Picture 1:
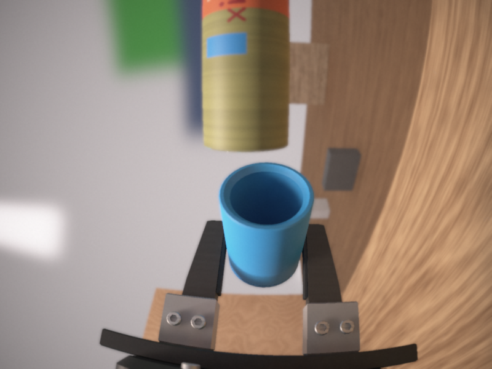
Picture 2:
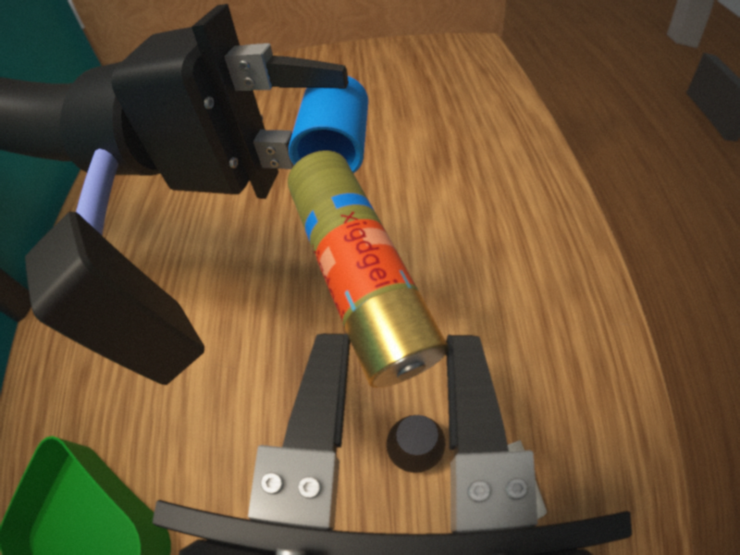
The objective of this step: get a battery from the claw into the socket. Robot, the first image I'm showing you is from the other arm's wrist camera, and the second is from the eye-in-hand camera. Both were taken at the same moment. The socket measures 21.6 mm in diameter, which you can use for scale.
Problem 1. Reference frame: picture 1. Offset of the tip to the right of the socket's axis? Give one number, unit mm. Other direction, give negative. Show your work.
Tip at [246, 144], socket at [266, 191]
Gap along the axis ≈ 16.2 mm
Pushed straight in, it lands at [247, 190]
Its miss has a component of 18.9 px to the left
Scale that way ≈ 3.46 px/mm
Offset = 18.9 / 3.46 = 5.5 mm
=> -5.5

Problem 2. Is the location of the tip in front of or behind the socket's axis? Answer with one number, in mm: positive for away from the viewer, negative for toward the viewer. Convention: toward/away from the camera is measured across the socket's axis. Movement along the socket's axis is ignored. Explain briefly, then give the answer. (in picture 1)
Picture 1: tip at [246, 144], socket at [266, 191]
Picture 2: tip at [318, 175], socket at [325, 155]
Let g be the gap along the axis, d the offset away from picture 1's camera, and s the offset to the right in picture 1
s ≈ -5.5 mm
In picture 1 it looks 11.5 mm out along the axis: 0.71 g + 0.71 d + 0.04 s = 11.5
In picture 2 it looks -1.3 mm across the axis (right is positive): 0.95 d + 0.32 s = -1.3
Solving: g = 16.0 mm, d = 0.5 mm
=> 0.5

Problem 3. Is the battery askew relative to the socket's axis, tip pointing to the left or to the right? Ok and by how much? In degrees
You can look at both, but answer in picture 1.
left, 1°

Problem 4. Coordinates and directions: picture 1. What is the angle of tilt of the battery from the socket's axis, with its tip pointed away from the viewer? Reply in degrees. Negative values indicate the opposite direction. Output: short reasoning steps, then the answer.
If it were straight, the battery would be seen about 55° from end-on
It's seen about 80° from end-on
Its tail end leans 80 - 55 = 25° away from the viewer, so its tip points toward the viewer
=> -25
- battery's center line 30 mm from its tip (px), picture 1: [246, 25]
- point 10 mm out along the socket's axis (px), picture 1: [267, 164]
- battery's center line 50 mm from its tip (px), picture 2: [377, 300]
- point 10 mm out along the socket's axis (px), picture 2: [322, 174]
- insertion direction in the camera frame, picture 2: [0.05, -0.86, 0.50]
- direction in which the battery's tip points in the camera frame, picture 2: [-0.38, -0.79, 0.49]
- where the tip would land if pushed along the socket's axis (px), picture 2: [324, 144]
